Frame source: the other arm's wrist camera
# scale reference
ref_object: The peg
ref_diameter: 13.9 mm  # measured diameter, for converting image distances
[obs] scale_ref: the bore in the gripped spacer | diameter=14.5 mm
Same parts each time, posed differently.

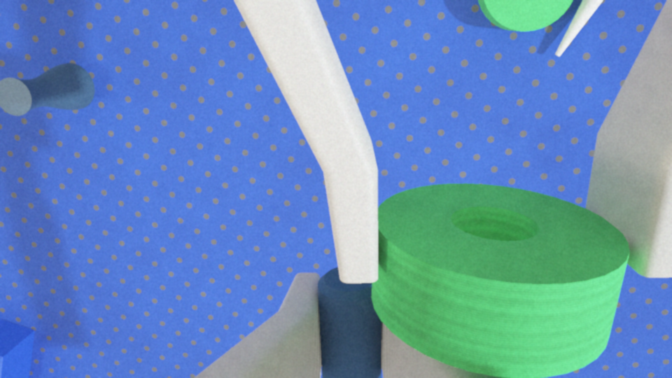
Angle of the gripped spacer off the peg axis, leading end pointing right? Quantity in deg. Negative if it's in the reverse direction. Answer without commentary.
-3

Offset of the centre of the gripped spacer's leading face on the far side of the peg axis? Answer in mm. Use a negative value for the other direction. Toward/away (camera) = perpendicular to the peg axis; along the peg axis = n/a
-12.4

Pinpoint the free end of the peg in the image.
[349, 277]

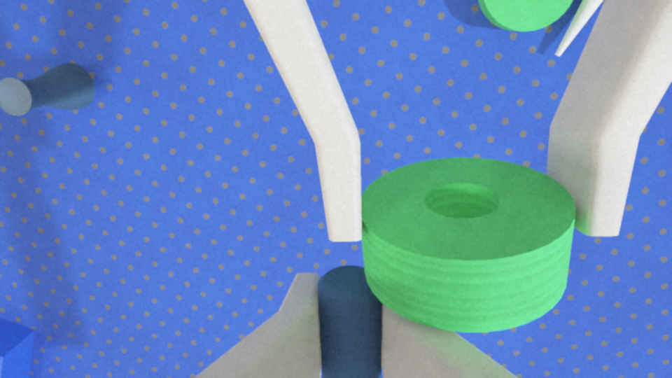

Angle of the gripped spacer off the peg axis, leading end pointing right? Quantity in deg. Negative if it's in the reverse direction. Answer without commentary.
+3

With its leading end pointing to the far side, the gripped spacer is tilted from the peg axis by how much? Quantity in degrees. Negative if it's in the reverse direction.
+8

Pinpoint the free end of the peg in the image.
[349, 277]

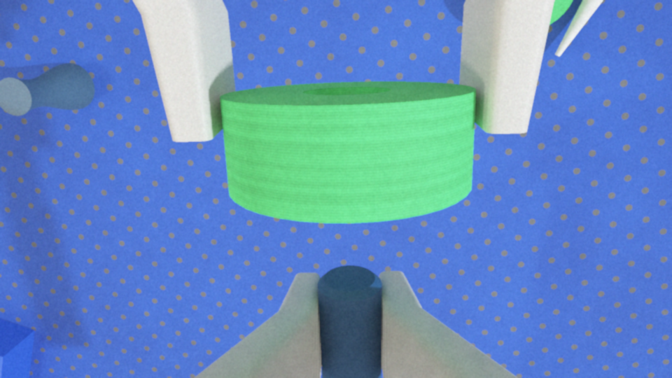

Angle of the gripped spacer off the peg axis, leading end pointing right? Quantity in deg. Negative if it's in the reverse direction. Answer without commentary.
0

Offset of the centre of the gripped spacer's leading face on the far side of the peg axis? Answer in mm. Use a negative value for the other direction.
-13.6

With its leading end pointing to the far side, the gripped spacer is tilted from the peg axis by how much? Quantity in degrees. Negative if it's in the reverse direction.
-4

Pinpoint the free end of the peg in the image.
[349, 277]

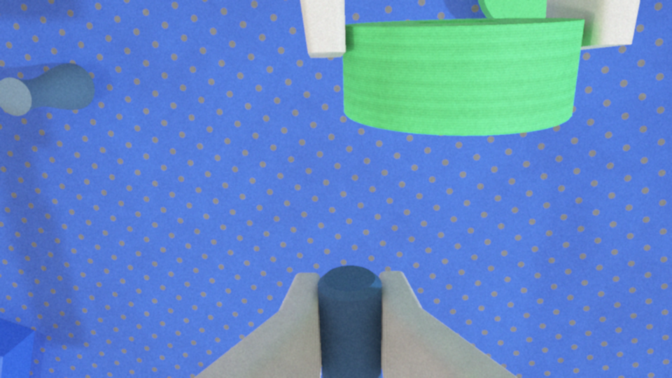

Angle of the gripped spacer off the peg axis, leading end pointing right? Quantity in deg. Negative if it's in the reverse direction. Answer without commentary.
0

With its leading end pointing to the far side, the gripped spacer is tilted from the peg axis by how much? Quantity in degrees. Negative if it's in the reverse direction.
0

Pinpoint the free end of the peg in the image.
[349, 277]

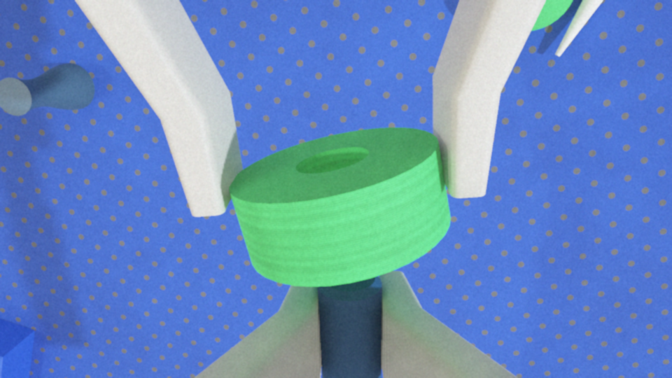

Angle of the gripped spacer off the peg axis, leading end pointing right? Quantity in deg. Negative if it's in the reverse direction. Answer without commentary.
+11

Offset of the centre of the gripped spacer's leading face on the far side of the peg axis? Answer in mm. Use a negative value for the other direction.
-2.3

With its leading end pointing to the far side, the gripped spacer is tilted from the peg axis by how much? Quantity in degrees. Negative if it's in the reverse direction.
0

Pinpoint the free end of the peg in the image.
[349, 277]

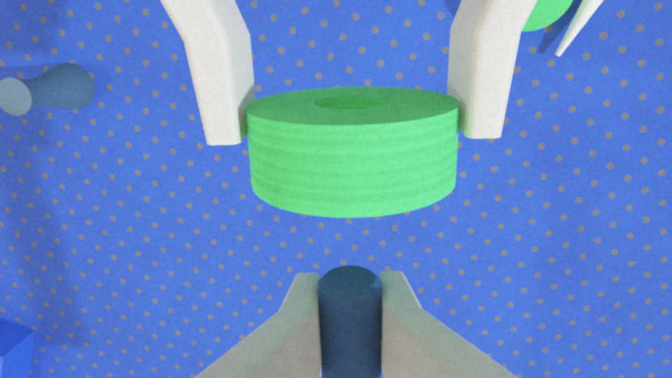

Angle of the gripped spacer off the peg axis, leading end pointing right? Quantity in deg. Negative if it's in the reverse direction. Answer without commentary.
0

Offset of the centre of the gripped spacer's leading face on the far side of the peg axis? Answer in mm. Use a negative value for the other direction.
+1.8

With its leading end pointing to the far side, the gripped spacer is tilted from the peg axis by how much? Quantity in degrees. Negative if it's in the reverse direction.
0

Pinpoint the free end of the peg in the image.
[349, 277]

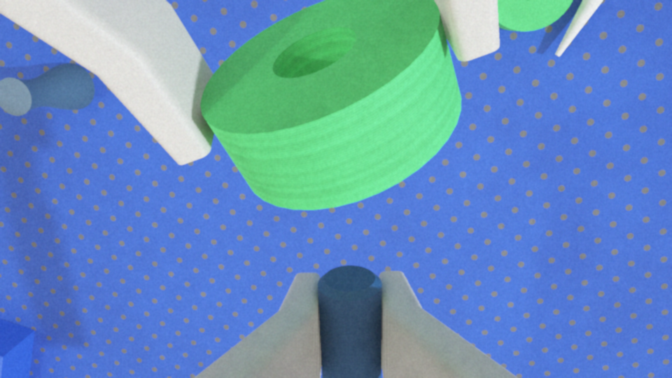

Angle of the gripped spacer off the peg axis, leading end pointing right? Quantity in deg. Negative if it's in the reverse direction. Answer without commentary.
+19

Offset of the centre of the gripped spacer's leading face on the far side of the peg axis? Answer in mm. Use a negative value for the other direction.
-6.5

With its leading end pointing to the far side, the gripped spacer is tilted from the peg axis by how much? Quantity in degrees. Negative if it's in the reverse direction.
+22

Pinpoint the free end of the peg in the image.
[349, 277]

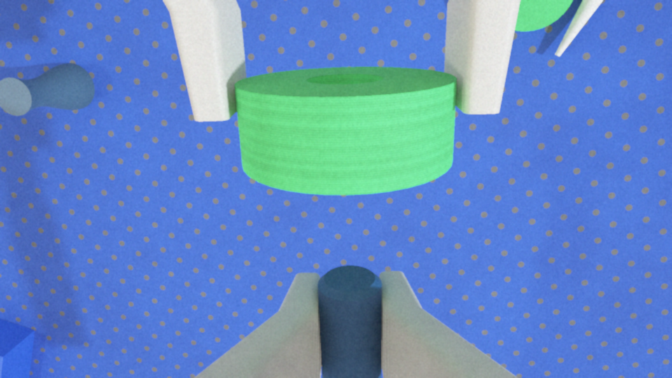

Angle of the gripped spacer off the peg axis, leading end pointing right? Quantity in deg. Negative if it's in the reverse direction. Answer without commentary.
0

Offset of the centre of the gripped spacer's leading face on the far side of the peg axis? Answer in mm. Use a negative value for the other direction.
0.0

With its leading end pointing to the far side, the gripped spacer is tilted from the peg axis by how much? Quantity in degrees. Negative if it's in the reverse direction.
0

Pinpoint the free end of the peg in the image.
[349, 277]
